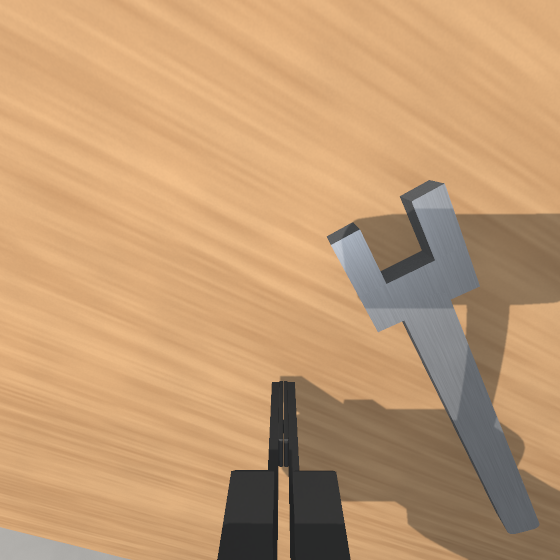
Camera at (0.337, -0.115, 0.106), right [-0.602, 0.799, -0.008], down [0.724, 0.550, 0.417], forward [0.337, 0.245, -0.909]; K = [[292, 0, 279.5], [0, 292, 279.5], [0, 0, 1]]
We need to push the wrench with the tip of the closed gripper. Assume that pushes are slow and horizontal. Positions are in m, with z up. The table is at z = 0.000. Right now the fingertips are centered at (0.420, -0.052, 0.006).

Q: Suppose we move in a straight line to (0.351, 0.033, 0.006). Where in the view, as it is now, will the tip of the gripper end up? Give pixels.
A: (523, 388)

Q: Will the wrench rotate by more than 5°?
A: Yes.
